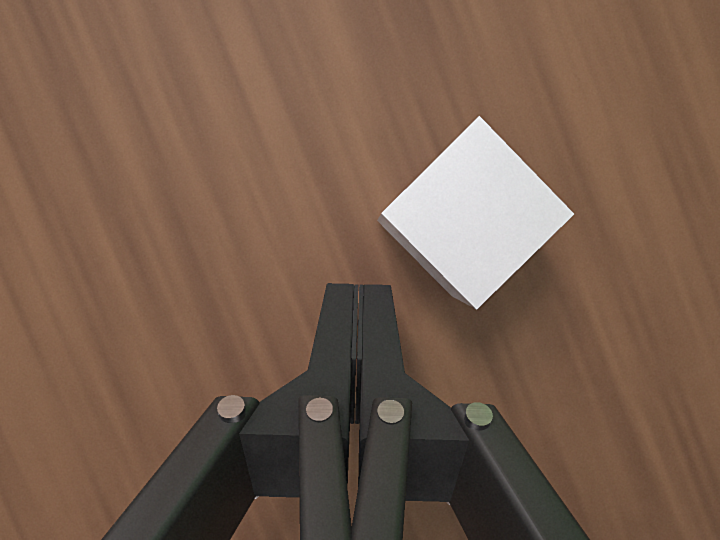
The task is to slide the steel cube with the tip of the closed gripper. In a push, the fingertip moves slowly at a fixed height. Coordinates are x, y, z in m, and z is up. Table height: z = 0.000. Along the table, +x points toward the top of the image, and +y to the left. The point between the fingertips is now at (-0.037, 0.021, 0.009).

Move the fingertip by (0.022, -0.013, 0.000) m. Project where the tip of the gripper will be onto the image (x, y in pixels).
(411, 229)

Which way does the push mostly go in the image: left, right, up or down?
up

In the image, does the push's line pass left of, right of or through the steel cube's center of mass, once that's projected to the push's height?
Left of it

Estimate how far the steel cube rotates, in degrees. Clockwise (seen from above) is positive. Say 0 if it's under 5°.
30

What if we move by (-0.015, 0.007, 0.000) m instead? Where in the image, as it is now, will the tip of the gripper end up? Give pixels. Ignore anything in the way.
(327, 379)

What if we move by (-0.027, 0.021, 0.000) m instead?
(272, 428)
